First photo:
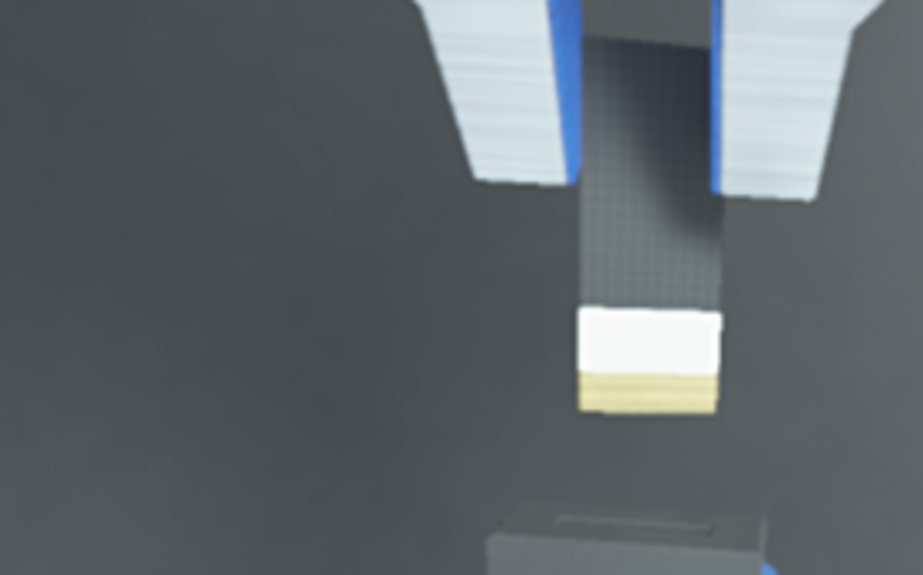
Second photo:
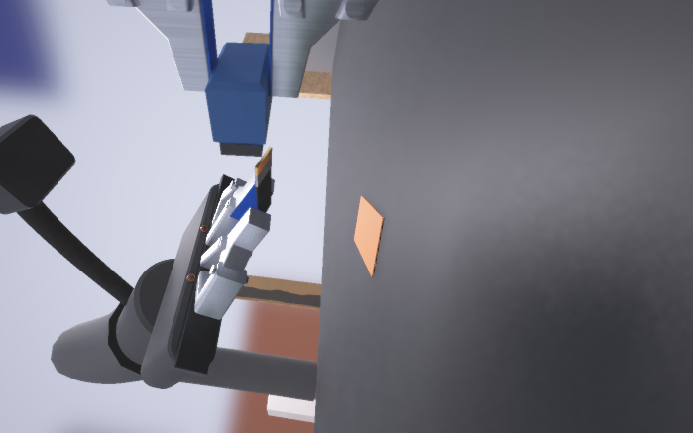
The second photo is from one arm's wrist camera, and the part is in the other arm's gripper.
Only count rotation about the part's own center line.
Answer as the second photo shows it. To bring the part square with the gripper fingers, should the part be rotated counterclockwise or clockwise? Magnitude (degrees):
19.0° counterclockwise

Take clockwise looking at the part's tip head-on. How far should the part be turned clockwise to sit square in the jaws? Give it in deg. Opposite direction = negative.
-19.0

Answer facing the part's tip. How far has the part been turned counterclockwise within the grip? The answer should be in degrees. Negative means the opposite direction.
-19.0

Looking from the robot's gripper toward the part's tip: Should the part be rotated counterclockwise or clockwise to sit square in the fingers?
clockwise
